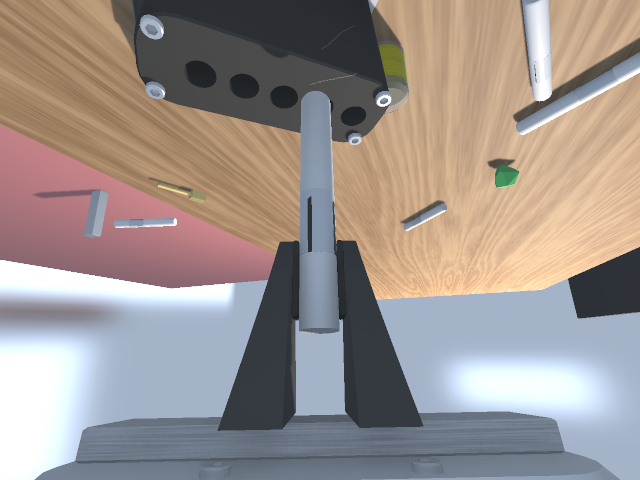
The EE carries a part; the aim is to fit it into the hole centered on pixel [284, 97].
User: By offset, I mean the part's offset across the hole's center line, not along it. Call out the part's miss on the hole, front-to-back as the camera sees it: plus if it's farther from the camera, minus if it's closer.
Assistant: -7 mm
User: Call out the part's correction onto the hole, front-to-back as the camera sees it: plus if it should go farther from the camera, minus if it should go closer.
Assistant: +7 mm
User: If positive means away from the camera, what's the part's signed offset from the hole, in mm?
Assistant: -7 mm
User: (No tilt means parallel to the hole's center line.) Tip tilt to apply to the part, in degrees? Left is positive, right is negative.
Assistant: +3°
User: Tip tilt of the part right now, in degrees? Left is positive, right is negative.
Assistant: -3°
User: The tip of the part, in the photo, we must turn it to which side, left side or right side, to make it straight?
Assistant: left
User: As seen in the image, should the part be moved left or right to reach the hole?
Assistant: Left
